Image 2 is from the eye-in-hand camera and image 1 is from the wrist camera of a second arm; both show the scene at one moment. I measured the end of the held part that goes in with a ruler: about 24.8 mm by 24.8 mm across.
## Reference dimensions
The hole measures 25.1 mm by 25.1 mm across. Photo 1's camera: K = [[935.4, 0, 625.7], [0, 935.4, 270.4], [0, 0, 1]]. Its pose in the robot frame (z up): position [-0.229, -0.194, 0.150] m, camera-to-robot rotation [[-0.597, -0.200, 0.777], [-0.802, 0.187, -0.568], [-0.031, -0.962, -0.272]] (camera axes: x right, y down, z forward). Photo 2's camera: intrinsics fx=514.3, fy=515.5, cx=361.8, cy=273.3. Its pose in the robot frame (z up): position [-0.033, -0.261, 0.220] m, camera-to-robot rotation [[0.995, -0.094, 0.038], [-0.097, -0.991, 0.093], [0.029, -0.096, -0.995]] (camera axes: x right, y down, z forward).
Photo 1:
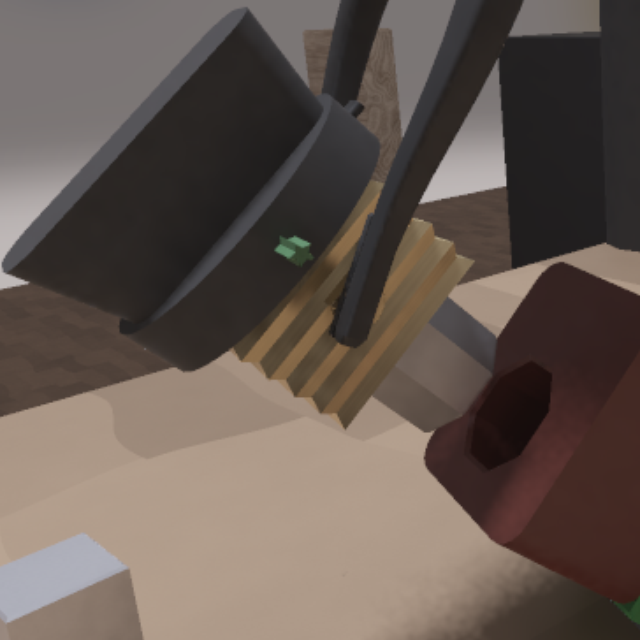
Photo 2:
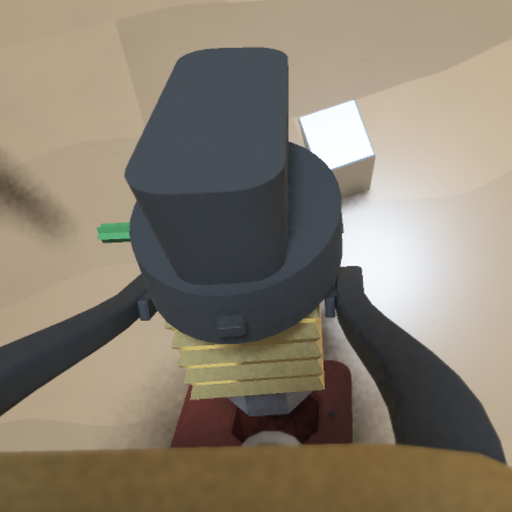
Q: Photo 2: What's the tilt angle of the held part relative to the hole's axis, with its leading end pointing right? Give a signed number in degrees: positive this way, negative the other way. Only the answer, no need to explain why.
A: 1
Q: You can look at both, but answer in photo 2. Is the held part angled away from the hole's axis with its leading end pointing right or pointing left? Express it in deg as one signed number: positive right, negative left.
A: 1
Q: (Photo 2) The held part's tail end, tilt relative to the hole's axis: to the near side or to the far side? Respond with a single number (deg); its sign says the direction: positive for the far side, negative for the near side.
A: -5
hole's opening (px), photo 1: [507, 412]
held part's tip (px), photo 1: [454, 380]
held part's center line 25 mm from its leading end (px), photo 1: [367, 314]
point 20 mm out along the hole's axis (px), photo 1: [439, 371]
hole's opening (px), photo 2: [276, 415]
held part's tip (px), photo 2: [271, 378]
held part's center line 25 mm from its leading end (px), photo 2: [260, 316]
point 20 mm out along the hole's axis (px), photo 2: [269, 368]
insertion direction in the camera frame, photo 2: [-0.01, 0.80, 0.60]
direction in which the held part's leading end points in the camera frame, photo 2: [-0.01, 0.75, 0.67]
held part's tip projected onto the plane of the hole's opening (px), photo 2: [276, 415]
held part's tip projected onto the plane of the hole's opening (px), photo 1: [507, 412]
